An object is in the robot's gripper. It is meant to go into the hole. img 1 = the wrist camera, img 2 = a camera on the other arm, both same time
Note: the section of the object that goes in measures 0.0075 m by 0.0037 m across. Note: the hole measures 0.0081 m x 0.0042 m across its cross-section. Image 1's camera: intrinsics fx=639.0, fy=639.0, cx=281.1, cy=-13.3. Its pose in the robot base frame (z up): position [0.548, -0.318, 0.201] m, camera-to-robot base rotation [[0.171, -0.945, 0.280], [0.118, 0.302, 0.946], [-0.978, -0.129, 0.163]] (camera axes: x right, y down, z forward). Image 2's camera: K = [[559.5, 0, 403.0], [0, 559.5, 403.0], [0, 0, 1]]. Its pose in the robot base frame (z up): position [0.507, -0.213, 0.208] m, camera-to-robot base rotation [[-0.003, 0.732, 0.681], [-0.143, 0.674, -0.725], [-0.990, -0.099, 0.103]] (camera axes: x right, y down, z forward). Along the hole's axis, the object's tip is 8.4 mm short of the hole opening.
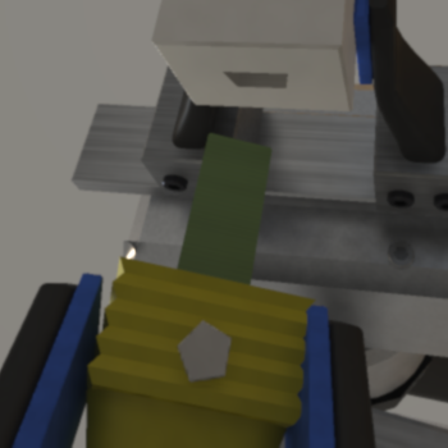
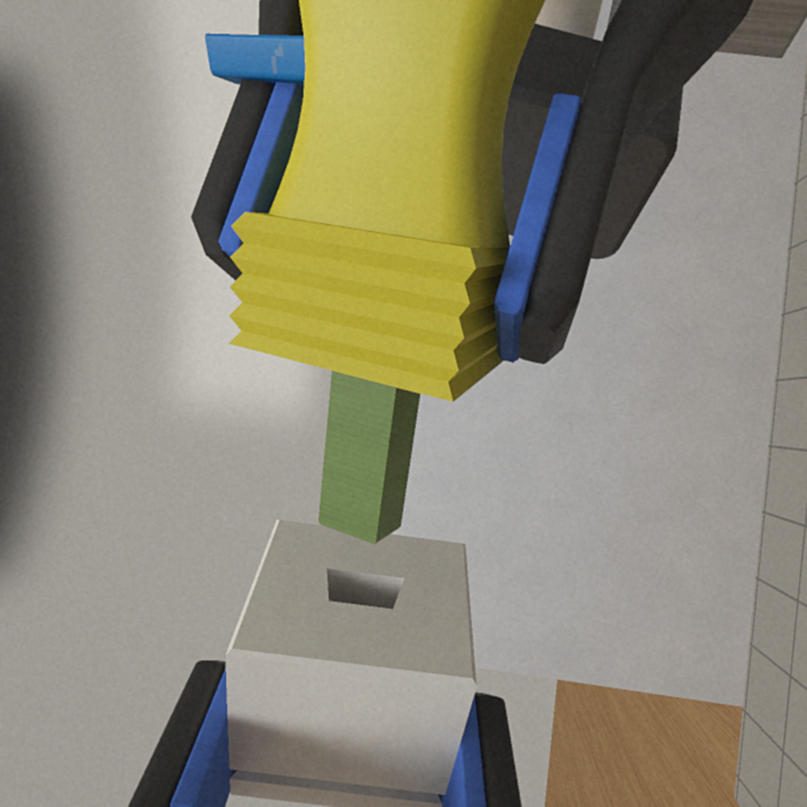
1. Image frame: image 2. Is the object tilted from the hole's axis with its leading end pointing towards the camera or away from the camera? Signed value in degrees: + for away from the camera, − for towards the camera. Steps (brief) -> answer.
If it were straight, the object would be seen about 49° from end-on
It's seen about 58° from end-on
Its tail end leans 58 - 49 = 9° away from the camera, so its leading end points towards the camera
Final answer: -9
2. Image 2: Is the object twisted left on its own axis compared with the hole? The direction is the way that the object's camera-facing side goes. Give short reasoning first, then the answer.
Across its leading end, its midline runs from (321, 512) to (391, 538)
Matched to the hole, that would run from (316, 520) to (395, 530)
So it's rolled about 22° left
Final answer: Yes
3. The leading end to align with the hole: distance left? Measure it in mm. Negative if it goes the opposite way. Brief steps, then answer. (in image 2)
Leading end at (355, 525), hole at (363, 588)
Gap along the axis ≈ 8.4 mm
Pushed straight in, it lands at (348, 590)
Its miss has a component of 14.4 px left
Scale that way ≈ 9.99 px/mm
Offset = 14.4 / 9.99 = 1.4 mm
Final answer: -1.4
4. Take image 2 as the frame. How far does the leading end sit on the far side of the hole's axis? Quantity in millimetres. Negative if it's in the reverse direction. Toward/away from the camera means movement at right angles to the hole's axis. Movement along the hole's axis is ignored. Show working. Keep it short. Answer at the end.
Image 2: leading end at (355, 525), hole at (363, 588)
Image 1: leading end at (237, 146), hole at (258, 80)
Let g be the gap along the axis, d the offset away from image 2's camera, and s the offset to the right in image 2
s ≈ -1.4 mm
In image 2 it looks 5.5 mm out along the axis: 0.69 g + 0.72 d + 0.01 s = 5.5
In image 1 it looks 8.0 mm out along the axis: 0.91 g - 0.39 d - 0.11 s = 8.0
Solving: g = 8.4 mm, d = -0.4 mm
Final answer: -0.4
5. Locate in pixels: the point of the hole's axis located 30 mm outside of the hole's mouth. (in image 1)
(217, 360)
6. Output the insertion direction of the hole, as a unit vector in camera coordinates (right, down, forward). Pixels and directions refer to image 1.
[0.11, -0.84, 0.54]
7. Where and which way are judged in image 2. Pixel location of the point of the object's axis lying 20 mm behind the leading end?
(380, 312)
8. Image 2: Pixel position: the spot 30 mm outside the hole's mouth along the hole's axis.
(399, 302)
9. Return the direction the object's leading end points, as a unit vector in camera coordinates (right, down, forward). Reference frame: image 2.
[-0.13, 0.93, 0.33]
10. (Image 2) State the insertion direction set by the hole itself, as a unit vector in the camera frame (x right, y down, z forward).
[-0.13, 0.88, 0.47]
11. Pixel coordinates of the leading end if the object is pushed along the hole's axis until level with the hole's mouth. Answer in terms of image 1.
(247, 81)
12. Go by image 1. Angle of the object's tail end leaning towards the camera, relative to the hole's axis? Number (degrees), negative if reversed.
8
